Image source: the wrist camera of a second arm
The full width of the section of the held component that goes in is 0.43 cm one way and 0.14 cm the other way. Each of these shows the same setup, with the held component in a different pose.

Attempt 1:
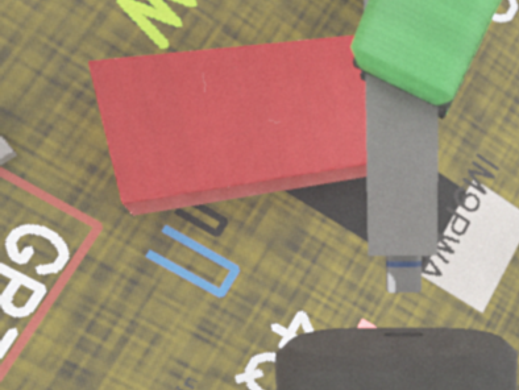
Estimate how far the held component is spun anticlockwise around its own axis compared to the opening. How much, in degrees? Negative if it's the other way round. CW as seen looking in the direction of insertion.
0

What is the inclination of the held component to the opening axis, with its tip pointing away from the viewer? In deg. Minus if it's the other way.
0

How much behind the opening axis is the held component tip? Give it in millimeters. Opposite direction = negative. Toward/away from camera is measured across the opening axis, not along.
0.0

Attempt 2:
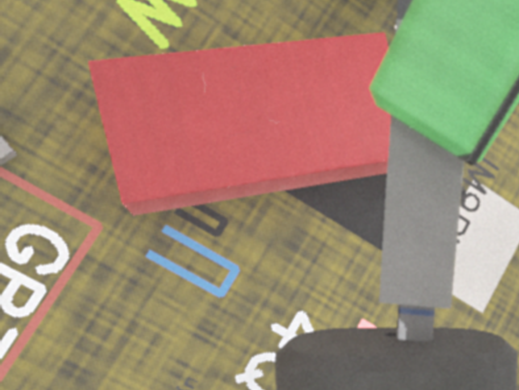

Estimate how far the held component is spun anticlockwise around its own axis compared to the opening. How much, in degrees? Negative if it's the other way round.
-4

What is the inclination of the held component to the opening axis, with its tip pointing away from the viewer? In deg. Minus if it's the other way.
1

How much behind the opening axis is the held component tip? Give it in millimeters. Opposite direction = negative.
-3.6

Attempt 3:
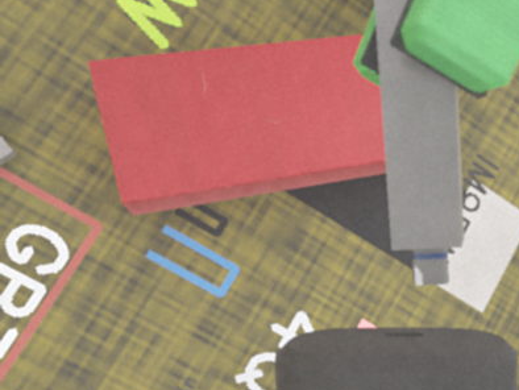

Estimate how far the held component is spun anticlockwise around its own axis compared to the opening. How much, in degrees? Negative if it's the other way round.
-6

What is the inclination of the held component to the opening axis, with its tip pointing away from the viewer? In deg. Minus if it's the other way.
3

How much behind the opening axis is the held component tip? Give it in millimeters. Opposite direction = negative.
-1.2

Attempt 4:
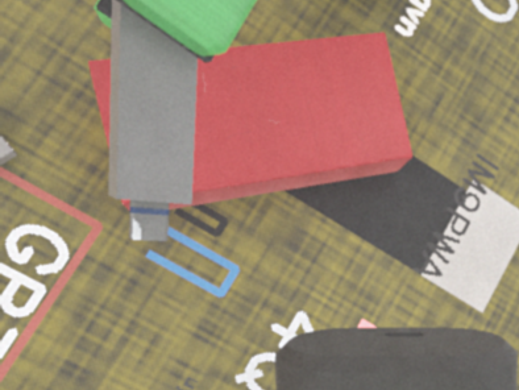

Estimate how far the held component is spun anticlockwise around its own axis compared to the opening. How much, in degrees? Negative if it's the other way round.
34

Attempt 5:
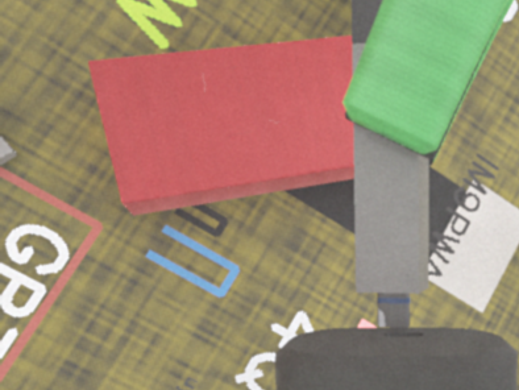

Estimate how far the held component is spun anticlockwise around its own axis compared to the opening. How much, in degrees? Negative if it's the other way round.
-11

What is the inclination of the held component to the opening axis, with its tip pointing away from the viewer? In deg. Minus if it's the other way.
-3

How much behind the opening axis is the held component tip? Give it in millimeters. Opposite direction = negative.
3.8
